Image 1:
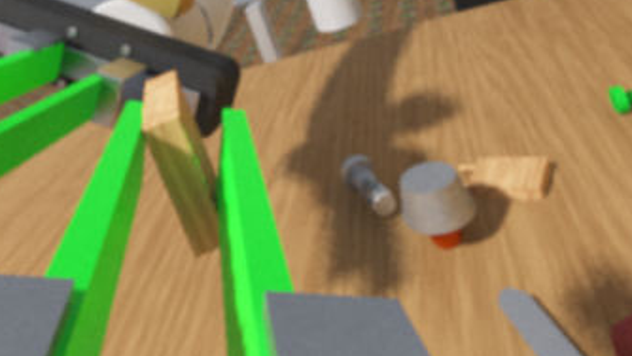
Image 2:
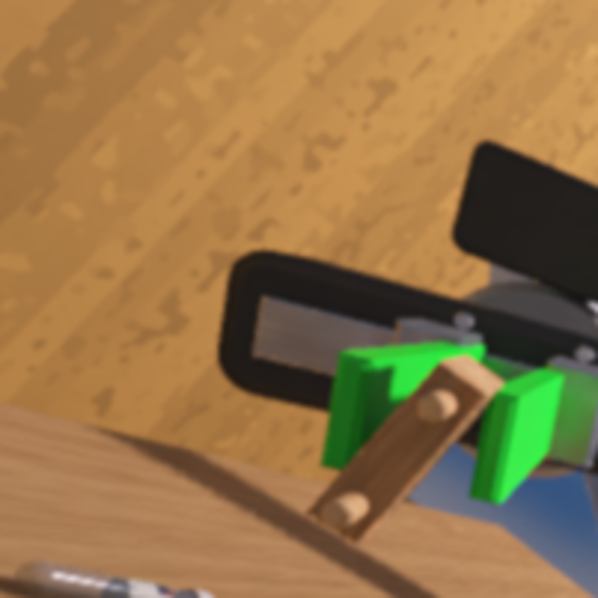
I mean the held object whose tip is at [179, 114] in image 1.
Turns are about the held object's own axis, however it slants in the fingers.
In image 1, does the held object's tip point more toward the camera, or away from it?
Away

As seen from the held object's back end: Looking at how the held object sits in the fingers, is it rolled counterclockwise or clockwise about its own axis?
Counterclockwise
